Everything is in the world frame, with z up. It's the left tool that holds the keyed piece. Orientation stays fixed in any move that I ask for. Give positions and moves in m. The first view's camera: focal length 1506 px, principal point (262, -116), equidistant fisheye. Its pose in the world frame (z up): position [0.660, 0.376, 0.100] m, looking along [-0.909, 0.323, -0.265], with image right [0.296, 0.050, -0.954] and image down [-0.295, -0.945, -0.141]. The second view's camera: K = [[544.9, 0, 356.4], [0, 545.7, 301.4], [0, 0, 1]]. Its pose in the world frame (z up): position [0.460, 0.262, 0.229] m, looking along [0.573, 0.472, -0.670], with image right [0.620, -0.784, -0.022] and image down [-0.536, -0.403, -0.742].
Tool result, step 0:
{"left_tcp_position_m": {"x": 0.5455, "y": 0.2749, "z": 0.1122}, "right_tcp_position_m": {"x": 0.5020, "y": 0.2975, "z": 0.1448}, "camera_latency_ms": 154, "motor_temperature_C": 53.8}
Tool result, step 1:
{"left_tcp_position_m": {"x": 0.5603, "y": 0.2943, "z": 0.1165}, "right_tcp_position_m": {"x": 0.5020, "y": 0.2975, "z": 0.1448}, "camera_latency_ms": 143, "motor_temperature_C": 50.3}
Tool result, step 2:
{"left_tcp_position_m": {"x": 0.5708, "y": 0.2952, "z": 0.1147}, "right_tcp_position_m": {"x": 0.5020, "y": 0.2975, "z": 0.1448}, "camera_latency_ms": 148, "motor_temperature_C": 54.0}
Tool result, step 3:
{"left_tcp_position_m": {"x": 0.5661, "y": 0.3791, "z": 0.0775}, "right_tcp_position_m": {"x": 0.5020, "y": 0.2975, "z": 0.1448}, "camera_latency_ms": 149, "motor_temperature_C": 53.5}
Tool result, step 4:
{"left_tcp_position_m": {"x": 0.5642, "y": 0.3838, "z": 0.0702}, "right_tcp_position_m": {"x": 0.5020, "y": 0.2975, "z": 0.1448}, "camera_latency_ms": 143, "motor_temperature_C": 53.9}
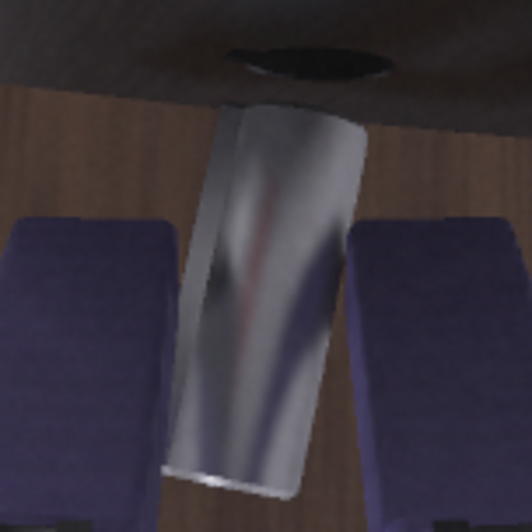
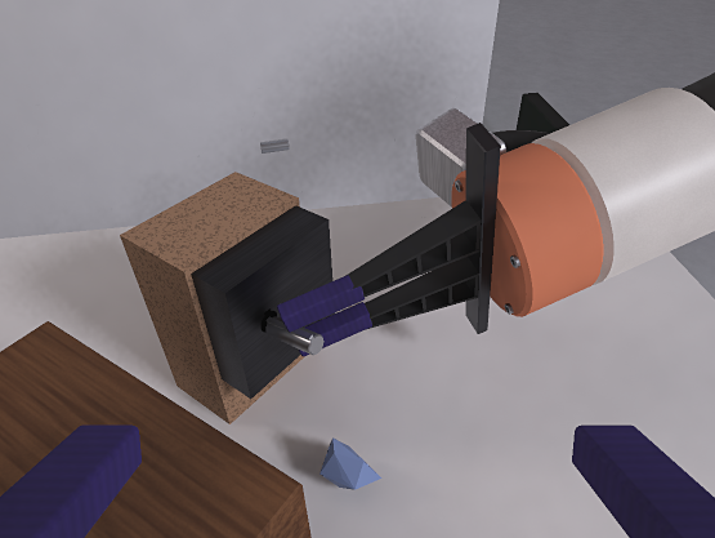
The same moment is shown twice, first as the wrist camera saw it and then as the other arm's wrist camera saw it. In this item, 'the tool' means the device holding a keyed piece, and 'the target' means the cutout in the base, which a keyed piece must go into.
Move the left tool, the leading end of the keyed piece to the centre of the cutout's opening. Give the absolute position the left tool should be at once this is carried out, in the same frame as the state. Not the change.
{"x": 0.5655, "y": 0.3873, "z": 0.0698}
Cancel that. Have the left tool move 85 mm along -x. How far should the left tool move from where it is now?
{"x": -0.0850, "y": 0.0000, "z": 0.0000}
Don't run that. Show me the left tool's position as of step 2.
{"x": 0.5708, "y": 0.2952, "z": 0.1147}
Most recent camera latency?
143 ms
